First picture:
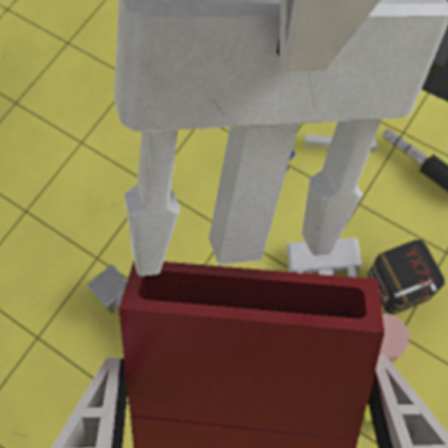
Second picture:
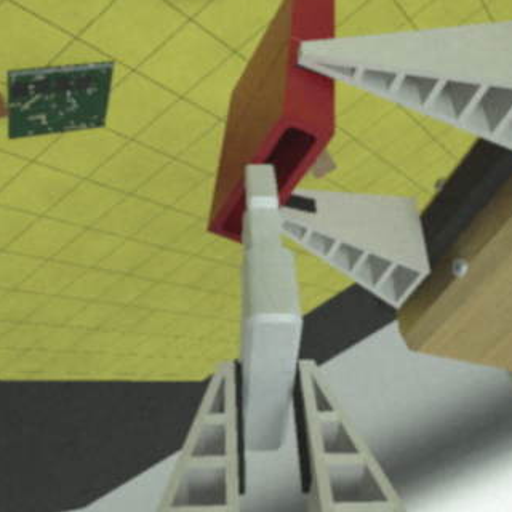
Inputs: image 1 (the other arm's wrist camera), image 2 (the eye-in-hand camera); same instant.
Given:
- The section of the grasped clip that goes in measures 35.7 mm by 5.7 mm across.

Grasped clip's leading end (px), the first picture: [234, 251]
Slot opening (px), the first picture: [251, 293]
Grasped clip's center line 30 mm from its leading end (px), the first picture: [271, 91]
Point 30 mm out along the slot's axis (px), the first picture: [261, 137]
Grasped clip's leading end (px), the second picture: [255, 222]
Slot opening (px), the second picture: [265, 186]
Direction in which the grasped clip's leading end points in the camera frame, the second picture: [-0.03, -0.64, 0.77]
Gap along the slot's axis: 0.0087 m
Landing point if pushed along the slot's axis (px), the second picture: [259, 194]
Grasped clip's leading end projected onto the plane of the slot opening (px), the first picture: [232, 291]
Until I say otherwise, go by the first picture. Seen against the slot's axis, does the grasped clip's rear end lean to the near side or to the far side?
Near side
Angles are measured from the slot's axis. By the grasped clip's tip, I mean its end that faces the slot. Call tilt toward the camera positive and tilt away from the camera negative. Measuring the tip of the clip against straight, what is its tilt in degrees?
-5°
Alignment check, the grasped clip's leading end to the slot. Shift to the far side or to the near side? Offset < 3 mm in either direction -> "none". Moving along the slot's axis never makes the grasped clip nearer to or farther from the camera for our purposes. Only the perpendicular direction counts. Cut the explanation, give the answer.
none
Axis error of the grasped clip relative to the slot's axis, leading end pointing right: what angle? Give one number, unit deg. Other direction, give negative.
-8
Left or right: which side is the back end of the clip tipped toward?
Right
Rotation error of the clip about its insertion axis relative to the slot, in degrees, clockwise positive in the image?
-22
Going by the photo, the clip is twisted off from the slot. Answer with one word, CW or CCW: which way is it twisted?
CCW
